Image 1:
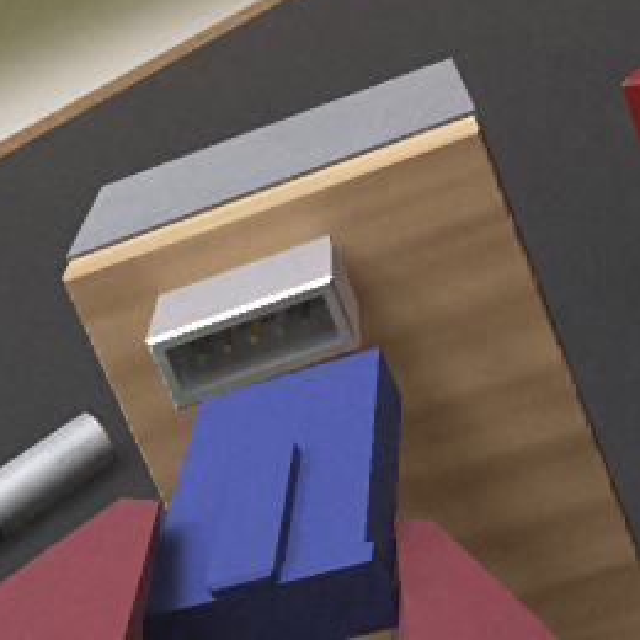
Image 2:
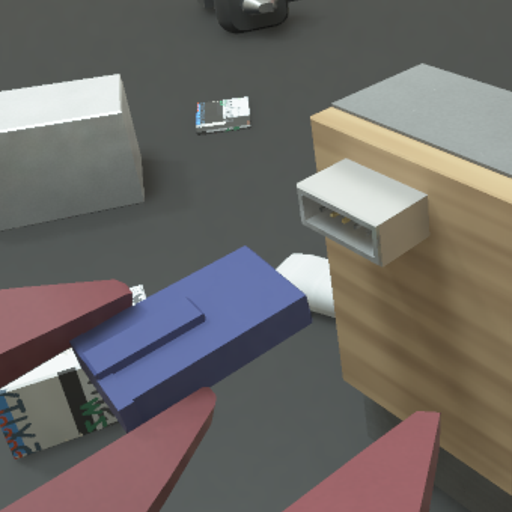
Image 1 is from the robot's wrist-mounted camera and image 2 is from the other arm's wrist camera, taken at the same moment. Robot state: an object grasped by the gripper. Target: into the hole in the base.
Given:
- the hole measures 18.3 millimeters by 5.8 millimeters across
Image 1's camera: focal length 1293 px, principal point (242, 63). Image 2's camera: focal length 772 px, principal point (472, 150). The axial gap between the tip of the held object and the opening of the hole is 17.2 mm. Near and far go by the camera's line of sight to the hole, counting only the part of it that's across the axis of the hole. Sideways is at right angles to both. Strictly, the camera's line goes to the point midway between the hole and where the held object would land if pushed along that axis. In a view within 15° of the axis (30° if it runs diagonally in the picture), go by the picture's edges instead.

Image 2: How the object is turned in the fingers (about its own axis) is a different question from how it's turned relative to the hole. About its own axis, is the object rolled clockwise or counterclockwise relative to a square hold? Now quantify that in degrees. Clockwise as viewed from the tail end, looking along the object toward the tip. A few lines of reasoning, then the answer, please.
Across its tip, its midline runs from (275, 268) to (282, 295)
Square in the fingers, that would run from (279, 272) to (278, 290)
So it's rolled about 26° counterclockwise
=> Counterclockwise, 26 deg

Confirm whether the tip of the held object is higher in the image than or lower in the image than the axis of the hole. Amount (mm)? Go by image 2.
Lower, 3.2 mm

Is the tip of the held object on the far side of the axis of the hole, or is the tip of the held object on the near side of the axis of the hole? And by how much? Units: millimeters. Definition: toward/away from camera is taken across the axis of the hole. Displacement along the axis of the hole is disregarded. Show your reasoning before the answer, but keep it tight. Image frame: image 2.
Image 2: tip at (279, 281), hole at (336, 225)
Image 1: tip at (300, 396), hole at (252, 346)
Let g be the gap along the axis, d the offset away from image 2's camera, and s the offset downward in image 2
s ≈ 3.2 mm
In image 2 it looks 12.0 mm out along the axis: 0.86 g + 0.51 d - 0.01 s = 12.0
In image 1 it looks 4.1 mm out along the axis: 0.43 g + 0.84 d + 0.33 s = 4.1
Solving: g = 17.0 mm, d = -5.1 mm
=> Near side, 5.1 mm

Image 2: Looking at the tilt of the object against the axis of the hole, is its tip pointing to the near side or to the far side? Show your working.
Tip at (279, 281)
20 mm back along its center line: (157, 352)
If it were straight, that would be at (163, 352)
The difference has a component of 6.5 px to the far side
At about 2.25 px/mm, that's 6.5 / 2.25 = 2.9 mm
Its tail end leans asin(2.9 / 20) = 8° that way, so its tip points to the near side
=> Near side
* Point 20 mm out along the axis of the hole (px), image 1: (242, 441)
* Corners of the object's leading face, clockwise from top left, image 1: (201, 398), (379, 345), (401, 394), (224, 445)
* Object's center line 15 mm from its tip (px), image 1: (282, 502)
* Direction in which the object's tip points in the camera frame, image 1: [0.14, -0.34, 0.93]
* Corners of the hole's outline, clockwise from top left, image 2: (301, 194), (371, 230), (374, 257), (305, 220)
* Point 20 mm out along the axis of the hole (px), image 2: (241, 280)
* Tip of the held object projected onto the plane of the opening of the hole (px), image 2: (359, 232)
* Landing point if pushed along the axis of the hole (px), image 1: (302, 319)

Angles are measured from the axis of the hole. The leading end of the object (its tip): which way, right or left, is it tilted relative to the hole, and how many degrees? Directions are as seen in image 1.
Right, 4°
